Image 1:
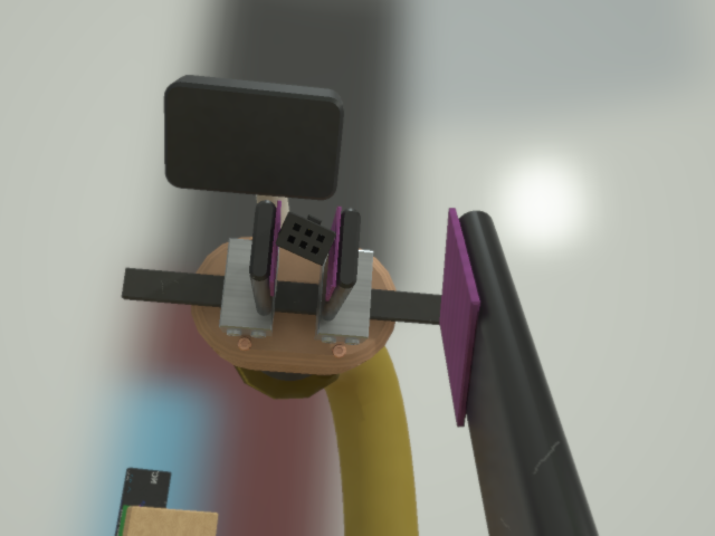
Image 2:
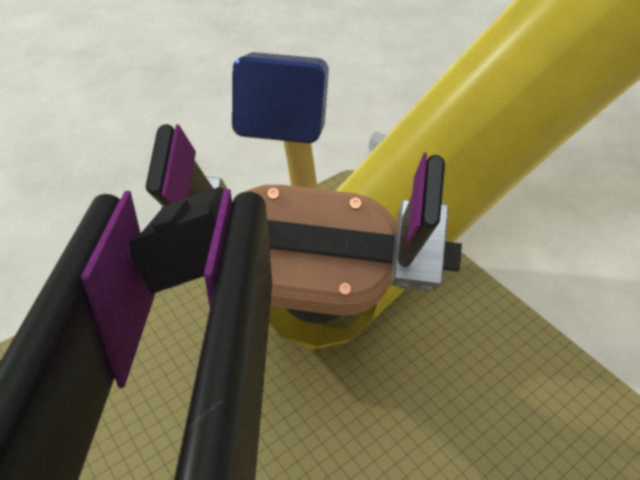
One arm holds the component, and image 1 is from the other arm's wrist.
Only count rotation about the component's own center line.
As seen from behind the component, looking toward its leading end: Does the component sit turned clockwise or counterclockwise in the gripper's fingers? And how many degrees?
Counterclockwise, 19 degrees
